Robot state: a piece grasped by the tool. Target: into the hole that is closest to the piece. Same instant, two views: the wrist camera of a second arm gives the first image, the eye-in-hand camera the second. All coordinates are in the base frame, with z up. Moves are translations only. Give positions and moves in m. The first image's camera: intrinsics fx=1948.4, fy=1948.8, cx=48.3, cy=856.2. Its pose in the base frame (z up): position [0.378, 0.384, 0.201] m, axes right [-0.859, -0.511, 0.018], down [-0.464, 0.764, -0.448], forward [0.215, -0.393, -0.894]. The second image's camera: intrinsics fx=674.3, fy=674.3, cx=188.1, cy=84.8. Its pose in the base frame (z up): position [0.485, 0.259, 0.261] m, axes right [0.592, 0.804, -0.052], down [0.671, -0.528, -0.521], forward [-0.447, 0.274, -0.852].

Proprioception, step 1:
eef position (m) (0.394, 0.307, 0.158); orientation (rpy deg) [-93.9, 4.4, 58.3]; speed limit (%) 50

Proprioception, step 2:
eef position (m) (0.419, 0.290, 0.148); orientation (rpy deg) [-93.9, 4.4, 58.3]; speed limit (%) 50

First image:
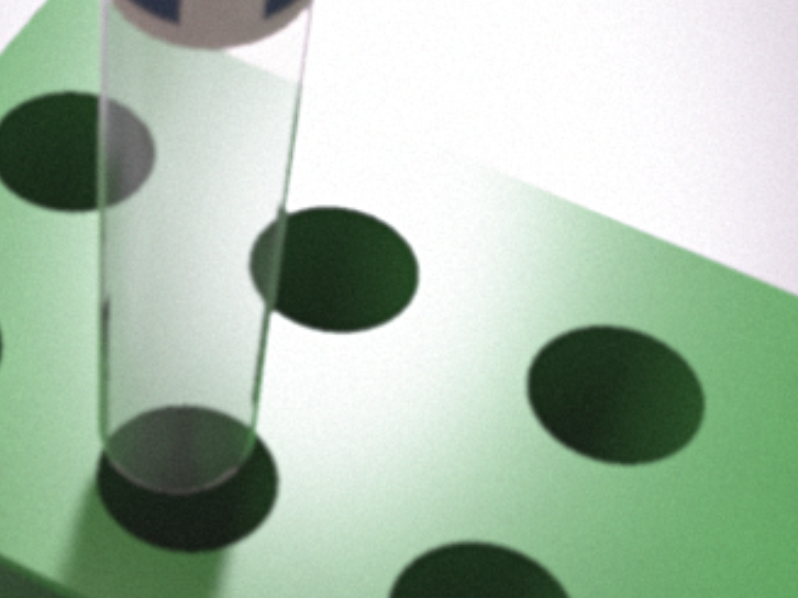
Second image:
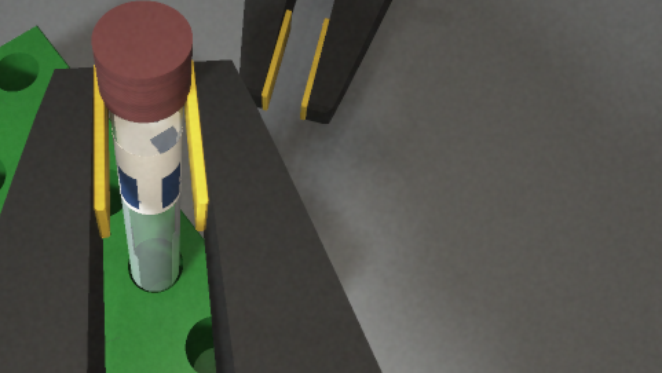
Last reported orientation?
[-93.9, 4.4, 58.3]
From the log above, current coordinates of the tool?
(0.419, 0.290, 0.148)
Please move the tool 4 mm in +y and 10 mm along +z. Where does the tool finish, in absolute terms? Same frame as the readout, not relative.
(0.419, 0.294, 0.158)
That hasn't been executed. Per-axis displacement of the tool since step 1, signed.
(0.025, -0.017, -0.010)
